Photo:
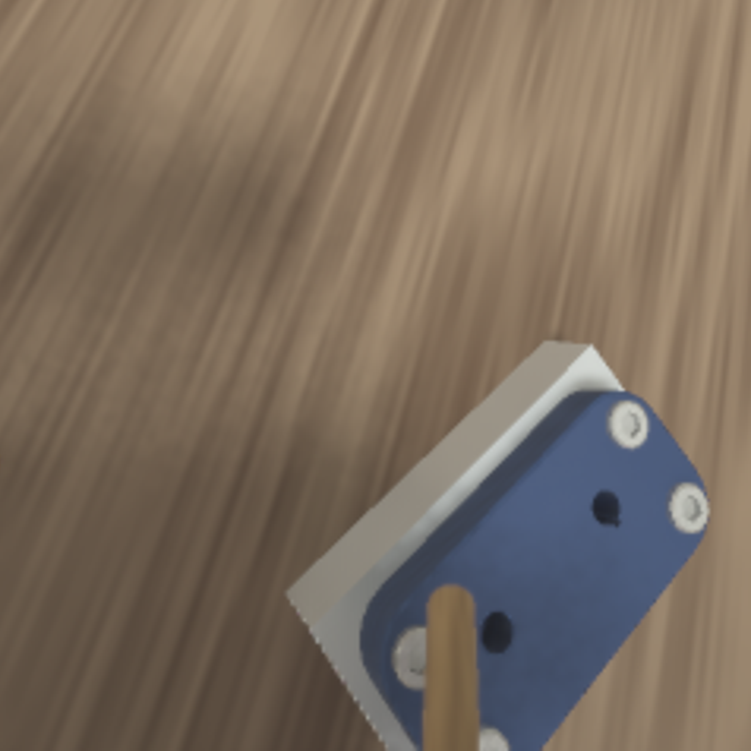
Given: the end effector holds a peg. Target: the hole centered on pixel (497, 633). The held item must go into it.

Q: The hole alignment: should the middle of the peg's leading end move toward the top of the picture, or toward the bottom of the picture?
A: down
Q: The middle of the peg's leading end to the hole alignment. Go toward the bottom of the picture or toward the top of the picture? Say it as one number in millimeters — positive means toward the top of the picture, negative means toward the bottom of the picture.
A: -12
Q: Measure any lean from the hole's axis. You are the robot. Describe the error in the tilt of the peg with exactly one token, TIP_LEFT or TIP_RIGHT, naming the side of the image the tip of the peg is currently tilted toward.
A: TIP_RIGHT
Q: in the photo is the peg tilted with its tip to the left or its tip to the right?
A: right
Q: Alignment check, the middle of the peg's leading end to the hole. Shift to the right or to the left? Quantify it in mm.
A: 20 mm right
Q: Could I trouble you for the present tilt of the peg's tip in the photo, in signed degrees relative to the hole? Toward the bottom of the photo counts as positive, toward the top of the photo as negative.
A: -23.5°
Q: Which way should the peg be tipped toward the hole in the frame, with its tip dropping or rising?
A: dropping
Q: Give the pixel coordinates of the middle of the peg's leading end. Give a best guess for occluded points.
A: [451, 605]
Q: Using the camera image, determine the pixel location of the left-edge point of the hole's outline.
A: [481, 634]
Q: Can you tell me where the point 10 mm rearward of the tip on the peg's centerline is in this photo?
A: [451, 689]
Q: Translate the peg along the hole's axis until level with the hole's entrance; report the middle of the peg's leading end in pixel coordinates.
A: [354, 538]
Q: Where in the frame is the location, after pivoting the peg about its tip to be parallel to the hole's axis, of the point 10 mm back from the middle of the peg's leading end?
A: [490, 632]
